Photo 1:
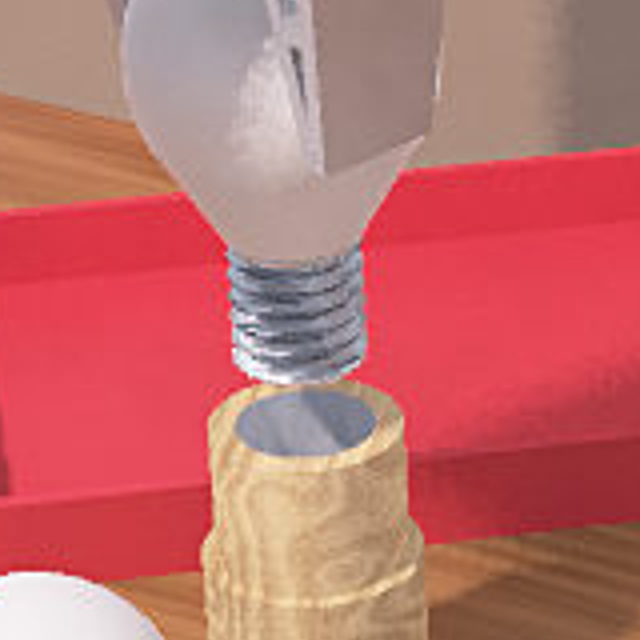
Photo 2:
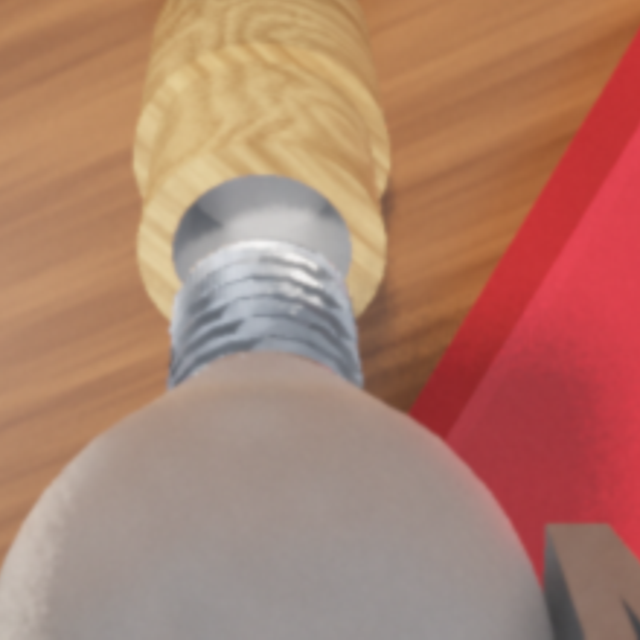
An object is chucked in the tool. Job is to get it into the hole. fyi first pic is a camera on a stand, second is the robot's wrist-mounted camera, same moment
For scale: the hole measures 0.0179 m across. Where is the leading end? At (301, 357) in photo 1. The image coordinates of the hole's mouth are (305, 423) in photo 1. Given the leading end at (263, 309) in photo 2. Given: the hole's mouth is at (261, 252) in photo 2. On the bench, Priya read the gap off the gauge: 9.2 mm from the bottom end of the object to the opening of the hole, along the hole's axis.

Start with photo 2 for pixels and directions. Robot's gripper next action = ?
It's lined up and straight, so slide it straight in.
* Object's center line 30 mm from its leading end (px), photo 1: (286, 129)
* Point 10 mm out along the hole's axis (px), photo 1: (301, 351)
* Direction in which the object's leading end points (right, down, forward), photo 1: [0.02, 0.79, 0.62]
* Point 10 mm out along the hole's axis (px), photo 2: (261, 315)
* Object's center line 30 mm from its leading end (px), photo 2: (266, 568)
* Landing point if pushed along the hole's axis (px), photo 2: (263, 252)
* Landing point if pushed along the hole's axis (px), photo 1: (305, 423)
